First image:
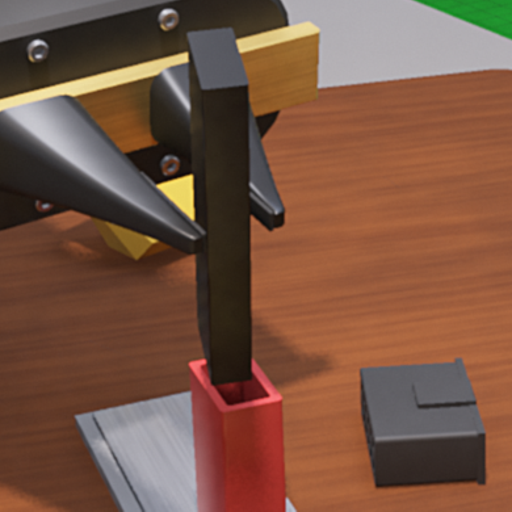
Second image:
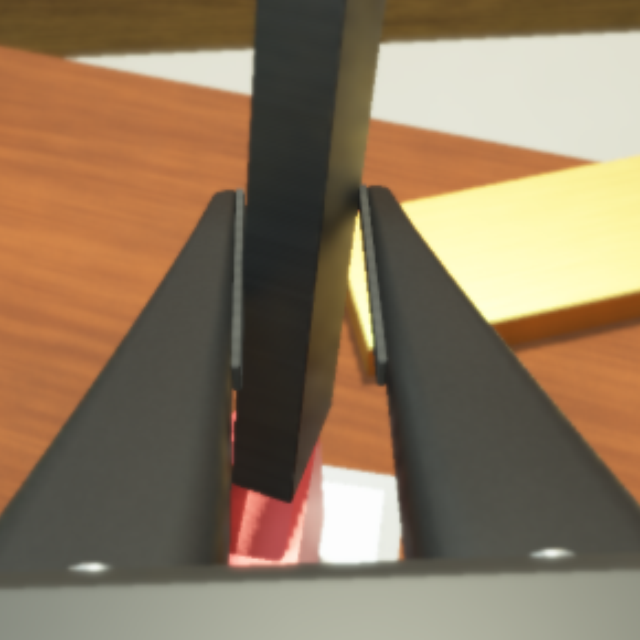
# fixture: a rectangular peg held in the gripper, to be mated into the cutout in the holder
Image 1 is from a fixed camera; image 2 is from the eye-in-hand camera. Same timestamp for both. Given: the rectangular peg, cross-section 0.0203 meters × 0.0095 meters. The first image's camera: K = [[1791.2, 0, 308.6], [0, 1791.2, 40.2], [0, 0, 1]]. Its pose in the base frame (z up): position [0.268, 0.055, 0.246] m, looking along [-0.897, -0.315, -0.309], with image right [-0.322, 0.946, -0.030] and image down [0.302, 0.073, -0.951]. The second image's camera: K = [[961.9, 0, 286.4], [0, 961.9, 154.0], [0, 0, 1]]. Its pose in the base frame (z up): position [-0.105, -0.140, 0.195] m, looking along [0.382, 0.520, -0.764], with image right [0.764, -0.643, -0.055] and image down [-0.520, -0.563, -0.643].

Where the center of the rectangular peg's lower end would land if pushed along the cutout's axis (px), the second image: [287, 468]
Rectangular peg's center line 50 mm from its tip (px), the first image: [220, 182]

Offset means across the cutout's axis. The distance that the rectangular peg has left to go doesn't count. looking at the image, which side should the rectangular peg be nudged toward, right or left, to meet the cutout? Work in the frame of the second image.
left

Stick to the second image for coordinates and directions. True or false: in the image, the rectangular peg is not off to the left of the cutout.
True

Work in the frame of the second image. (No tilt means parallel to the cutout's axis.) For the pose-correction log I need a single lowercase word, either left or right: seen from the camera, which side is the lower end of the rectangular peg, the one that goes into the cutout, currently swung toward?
left
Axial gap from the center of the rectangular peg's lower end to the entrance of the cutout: 10.3 mm

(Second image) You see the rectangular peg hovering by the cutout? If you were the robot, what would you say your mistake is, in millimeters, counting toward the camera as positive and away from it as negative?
-2.6 mm
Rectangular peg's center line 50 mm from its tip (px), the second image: [308, 179]
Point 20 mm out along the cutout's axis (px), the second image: [252, 437]

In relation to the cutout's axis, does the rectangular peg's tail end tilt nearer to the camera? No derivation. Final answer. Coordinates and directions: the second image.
No
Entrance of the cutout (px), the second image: [262, 489]
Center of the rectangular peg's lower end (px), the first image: [224, 351]

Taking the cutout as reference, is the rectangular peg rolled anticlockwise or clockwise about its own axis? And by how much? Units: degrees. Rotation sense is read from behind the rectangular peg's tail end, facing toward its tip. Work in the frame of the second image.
Clockwise, 9.3°

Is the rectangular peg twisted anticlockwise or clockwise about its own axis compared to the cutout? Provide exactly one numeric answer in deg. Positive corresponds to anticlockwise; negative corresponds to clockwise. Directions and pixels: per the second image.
-9.3

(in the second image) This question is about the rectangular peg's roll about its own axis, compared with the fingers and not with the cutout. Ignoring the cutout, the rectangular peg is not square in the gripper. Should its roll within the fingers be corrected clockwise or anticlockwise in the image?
Anticlockwise
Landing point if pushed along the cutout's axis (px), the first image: [226, 391]
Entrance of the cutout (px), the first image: [234, 380]
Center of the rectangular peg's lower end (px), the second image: [283, 441]

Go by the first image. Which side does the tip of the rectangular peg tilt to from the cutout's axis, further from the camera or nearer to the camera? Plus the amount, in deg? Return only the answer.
Further, 17.1°

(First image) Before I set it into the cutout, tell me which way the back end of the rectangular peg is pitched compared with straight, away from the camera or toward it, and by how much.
Toward the camera by 17.1°
